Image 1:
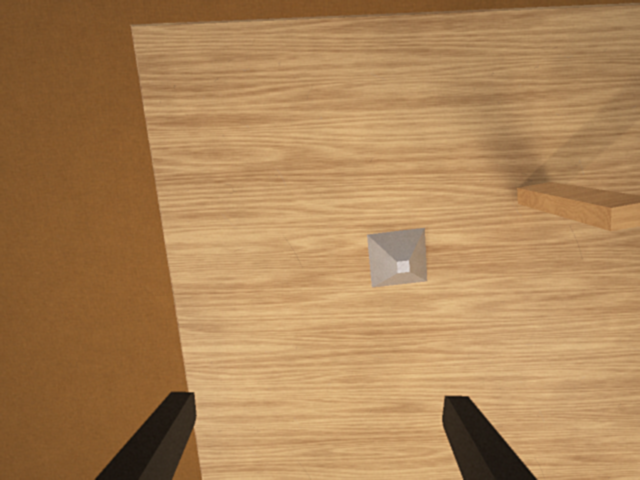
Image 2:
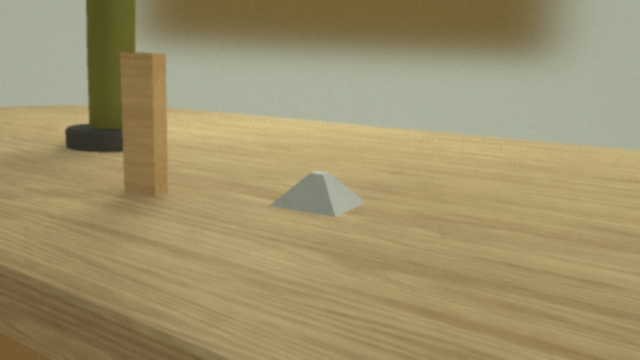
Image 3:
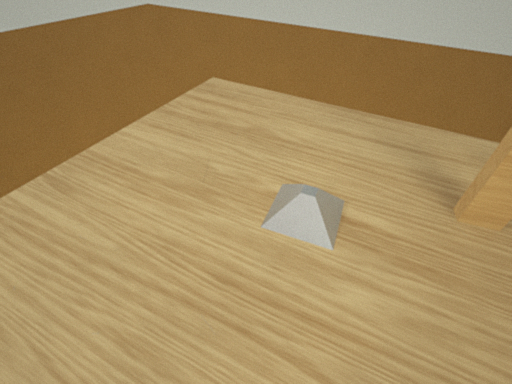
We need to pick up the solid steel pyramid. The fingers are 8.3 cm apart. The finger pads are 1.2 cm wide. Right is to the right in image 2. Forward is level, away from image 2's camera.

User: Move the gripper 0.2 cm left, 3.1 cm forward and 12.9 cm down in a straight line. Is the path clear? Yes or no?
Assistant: Yes
